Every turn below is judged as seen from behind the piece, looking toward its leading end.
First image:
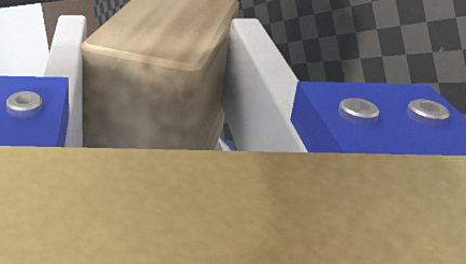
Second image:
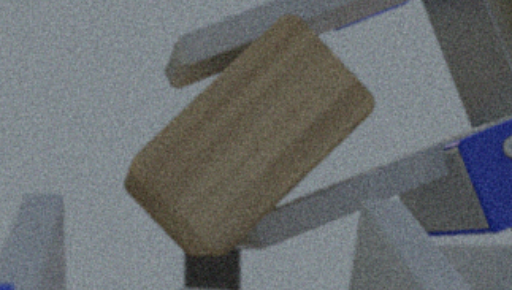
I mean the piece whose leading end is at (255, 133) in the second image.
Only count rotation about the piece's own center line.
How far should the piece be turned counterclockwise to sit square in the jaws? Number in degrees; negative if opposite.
22
